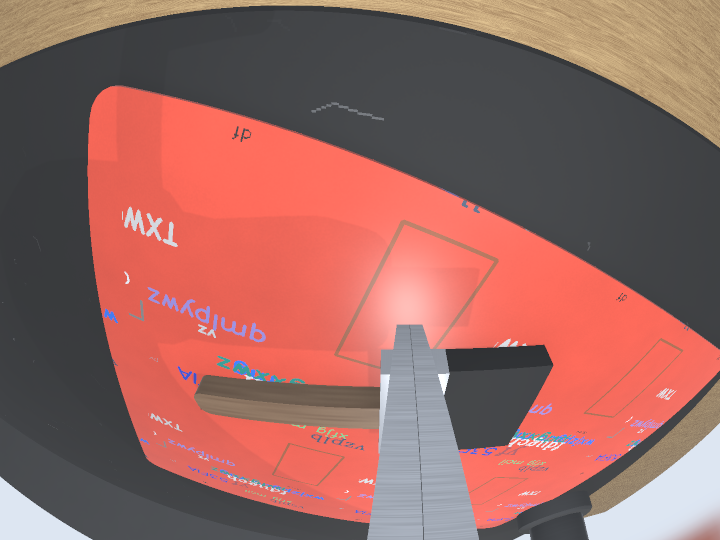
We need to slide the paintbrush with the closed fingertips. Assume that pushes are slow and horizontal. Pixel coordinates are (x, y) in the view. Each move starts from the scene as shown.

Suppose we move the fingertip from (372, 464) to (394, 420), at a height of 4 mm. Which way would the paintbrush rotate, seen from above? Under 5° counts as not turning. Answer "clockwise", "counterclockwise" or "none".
none

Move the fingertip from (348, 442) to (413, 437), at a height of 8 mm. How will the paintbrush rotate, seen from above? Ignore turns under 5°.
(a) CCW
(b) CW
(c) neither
a

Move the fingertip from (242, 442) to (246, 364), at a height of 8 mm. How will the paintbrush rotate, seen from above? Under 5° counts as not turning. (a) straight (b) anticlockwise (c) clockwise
c

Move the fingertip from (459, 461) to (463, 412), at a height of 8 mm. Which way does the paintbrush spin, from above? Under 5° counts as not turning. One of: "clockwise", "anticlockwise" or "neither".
anticlockwise

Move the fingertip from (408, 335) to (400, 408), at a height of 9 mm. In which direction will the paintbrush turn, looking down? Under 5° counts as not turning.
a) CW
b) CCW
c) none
c

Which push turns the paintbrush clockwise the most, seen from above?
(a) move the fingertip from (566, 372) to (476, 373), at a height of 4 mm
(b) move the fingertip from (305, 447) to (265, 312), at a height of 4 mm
(b)

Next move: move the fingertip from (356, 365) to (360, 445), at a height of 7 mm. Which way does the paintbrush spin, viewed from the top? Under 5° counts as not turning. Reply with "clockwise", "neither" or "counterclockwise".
counterclockwise

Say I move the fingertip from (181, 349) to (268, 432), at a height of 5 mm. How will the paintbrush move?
It slides, and turns counterclockwise by about 25° (seen from above).

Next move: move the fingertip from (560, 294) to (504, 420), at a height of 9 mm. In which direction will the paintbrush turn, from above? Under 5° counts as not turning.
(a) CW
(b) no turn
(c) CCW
a

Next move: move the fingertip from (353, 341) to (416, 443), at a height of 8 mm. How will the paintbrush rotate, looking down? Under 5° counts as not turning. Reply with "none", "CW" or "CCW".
CCW
